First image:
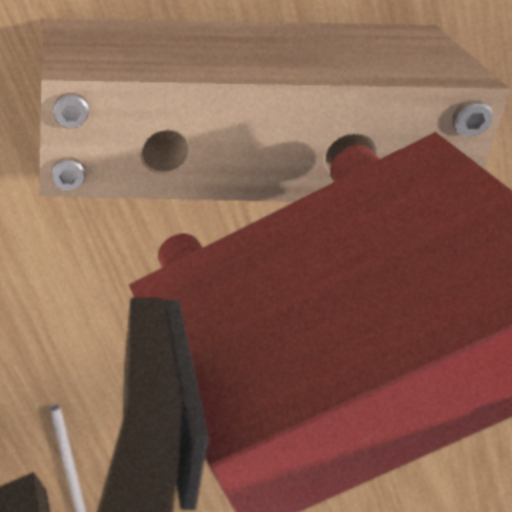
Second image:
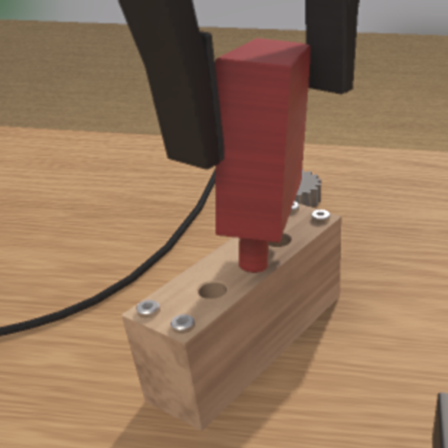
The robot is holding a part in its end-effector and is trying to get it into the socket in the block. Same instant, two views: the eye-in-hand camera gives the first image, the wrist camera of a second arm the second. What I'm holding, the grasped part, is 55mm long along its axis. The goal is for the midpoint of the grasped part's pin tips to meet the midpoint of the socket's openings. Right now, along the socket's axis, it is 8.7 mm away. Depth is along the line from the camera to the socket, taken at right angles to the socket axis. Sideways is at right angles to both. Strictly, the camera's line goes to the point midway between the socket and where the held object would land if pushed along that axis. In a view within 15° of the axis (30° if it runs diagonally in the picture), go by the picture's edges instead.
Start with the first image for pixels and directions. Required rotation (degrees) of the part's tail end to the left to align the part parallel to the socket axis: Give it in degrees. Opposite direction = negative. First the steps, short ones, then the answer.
Leading end at (263, 208)
50 mm back along its center line: (405, 392)
If it were straight, that would be at (340, 395)
The difference has a component of 61.2 px to the right
At about 7.74 px/mm, that's 61.2 / 7.74 = 7.9 mm
Its tail end leans asin(7.9 / 50) = 9° that way, so its leading end points to the left
=> 9
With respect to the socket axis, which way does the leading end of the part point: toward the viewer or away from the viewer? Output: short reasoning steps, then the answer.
If it were straight, the part would be seen about 33° from end-on
It's seen about 39° from end-on
Its tail end leans 39 - 33 = 6° away from the viewer, so its leading end points toward the viewer
=> Toward
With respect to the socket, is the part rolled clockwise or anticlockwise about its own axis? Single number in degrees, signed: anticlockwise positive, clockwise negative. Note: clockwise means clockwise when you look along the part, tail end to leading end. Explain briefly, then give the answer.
Across its leading end, its midline runs from (158, 260) to (371, 154)
Matched to the socket, that would run from (151, 216) to (371, 200)
So it's rolled about 27° anticlockwise
=> 27
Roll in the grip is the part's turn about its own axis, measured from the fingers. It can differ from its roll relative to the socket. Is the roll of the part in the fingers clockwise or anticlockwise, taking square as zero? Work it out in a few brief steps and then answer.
Across its leading end, its midline runs from (158, 260) to (371, 154)
Square in the fingers, that would run from (151, 216) to (371, 200)
So it's rolled about 27° anticlockwise
=> Anticlockwise
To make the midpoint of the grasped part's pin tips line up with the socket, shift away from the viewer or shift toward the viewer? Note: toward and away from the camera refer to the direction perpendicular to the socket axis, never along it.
Toward
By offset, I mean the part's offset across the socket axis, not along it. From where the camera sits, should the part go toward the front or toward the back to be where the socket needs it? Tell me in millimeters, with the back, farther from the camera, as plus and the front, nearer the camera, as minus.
-6.0 mm
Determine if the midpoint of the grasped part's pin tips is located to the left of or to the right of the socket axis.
Left
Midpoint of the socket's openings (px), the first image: (257, 154)
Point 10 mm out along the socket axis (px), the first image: (268, 179)
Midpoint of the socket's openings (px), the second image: (246, 263)
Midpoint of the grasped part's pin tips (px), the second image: (262, 244)
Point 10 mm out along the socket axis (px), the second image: (244, 235)
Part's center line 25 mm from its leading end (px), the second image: (265, 163)
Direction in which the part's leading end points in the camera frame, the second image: [-0.09, 0.85, 0.52]
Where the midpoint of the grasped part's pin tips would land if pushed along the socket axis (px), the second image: (264, 268)
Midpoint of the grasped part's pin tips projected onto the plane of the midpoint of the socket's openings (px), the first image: (253, 185)
